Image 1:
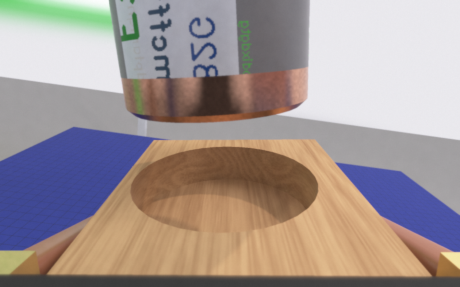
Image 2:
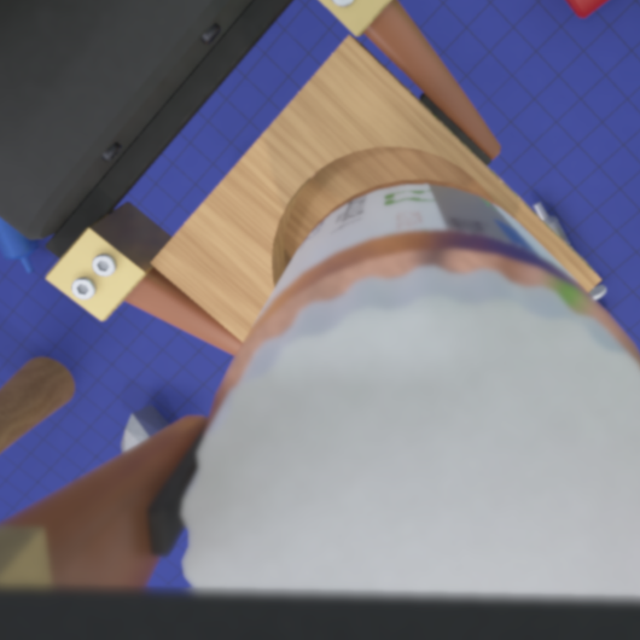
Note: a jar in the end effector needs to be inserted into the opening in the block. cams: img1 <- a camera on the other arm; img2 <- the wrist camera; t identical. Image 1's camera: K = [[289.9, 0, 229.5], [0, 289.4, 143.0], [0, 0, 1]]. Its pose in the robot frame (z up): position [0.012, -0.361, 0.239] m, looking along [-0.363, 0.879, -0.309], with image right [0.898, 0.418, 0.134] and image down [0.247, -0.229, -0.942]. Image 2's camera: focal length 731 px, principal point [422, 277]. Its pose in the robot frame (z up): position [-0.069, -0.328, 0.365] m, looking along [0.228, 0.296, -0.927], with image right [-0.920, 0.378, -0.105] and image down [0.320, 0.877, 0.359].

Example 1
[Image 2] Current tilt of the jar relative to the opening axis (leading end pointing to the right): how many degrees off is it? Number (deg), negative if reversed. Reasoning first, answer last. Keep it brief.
Leading end at [417, 310]
50 mm back along its center line: [429, 406]
If it were straight, that would be at [408, 407]
The difference has a component of 21.4 px to the right
At about 6.65 px/mm, that's 21.4 / 6.65 = 3.2 mm
Its rear end leans asin(3.2 / 50) = 4° that way, so its leading end points to the left
Final answer: -4
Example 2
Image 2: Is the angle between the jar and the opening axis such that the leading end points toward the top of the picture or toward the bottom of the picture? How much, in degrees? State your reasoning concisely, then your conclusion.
Leading end at [417, 310]
50 mm back along its center line: [429, 406]
If it were straight, that would be at [408, 407]
The difference has a component of 1.6 px toward the top of the picture
At about 6.15 px/mm, that's 1.6 / 6.15 = 0.3 mm
Its rear end leans asin(0.3 / 50) = 0° that way
Final answer: 0 degrees
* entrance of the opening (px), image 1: [224, 177]
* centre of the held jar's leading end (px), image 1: [218, 104]
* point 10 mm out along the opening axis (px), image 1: [224, 148]
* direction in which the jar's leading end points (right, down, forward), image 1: [0.06, 0.96, 0.29]
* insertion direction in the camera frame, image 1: [0.01, 0.94, 0.33]
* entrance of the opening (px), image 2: [392, 269]
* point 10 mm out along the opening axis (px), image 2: [389, 279]
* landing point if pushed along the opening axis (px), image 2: [420, 283]
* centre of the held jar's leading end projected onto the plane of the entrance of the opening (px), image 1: [219, 167]
